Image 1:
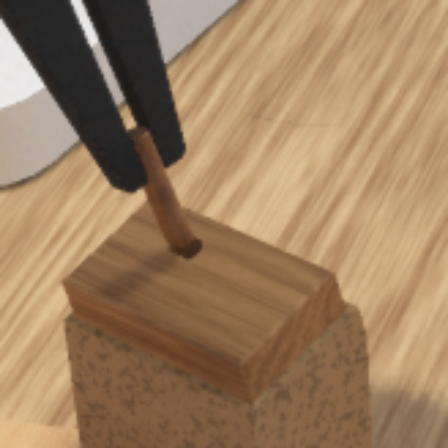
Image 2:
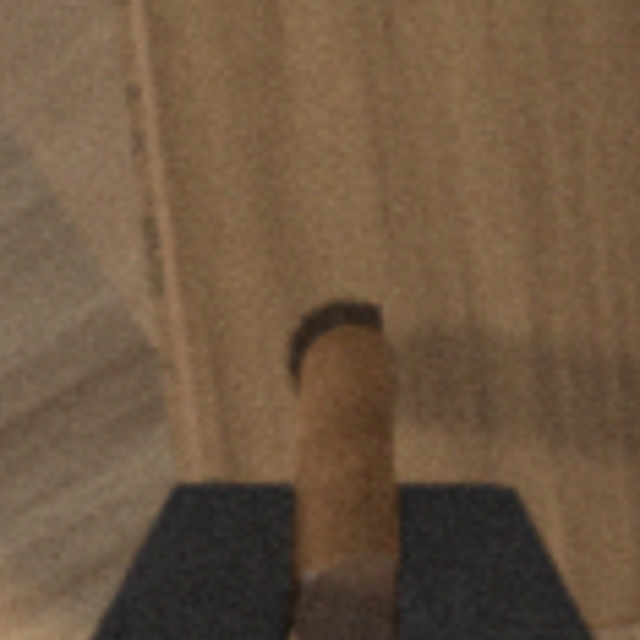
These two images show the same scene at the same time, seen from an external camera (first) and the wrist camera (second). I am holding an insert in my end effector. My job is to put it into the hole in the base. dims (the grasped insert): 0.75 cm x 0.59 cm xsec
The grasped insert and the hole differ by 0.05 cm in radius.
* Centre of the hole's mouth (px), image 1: (184, 248)
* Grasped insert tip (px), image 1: (180, 242)
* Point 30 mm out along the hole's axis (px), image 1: (154, 158)
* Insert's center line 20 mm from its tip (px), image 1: (151, 176)
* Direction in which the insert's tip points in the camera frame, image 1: [0.37, 0.74, 0.56]
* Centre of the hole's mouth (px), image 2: (351, 360)
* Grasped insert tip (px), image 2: (356, 373)
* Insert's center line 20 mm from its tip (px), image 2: (357, 509)
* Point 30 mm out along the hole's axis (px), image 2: (371, 462)
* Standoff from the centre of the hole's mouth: 2.0 mm
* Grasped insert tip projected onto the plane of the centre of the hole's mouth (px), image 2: (355, 368)
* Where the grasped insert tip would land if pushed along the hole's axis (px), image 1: (182, 247)
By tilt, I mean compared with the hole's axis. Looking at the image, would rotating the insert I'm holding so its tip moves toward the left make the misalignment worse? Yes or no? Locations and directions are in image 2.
No
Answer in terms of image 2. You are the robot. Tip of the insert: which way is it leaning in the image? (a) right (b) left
a
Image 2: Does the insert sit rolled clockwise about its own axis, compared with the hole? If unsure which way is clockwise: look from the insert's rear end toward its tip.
Yes
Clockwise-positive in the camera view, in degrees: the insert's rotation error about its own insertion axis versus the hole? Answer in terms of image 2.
7°
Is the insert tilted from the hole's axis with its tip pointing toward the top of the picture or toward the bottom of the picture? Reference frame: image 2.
Up
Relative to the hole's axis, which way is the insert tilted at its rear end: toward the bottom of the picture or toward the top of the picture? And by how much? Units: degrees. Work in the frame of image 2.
13 degrees down
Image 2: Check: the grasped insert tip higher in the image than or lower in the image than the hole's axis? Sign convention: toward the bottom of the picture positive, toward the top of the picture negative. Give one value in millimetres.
0.5
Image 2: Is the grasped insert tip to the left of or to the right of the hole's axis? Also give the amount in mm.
0.3 mm right
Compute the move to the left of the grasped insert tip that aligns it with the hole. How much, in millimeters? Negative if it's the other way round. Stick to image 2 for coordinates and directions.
0.3
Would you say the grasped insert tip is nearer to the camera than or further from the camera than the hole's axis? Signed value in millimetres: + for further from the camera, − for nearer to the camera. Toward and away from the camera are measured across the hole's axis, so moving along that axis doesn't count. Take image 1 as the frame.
0.3
